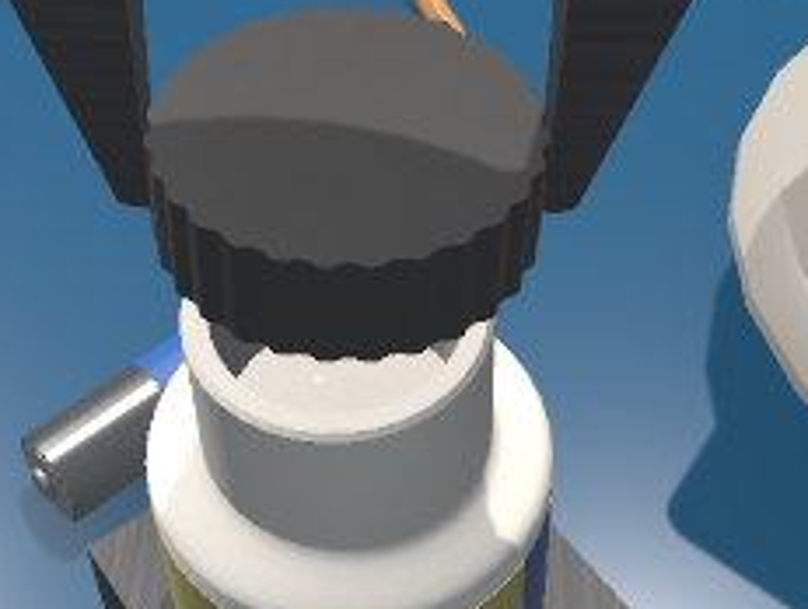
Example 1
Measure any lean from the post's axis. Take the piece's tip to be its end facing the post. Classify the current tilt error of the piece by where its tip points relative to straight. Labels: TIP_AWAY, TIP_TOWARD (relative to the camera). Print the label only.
TIP_TOWARD

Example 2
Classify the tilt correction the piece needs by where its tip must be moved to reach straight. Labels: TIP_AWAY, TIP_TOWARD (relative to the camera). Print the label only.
TIP_AWAY

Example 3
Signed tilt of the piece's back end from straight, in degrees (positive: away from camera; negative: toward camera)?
+5°

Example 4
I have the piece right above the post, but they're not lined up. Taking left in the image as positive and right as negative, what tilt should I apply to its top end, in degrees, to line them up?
3°

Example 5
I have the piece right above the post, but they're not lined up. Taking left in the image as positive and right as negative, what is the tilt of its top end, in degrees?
-3°

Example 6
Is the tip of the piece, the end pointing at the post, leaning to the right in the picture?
No

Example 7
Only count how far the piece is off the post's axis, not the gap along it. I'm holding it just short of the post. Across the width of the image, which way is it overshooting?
To the right.

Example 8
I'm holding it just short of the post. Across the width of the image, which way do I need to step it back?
To the left.

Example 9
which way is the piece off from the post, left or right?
right
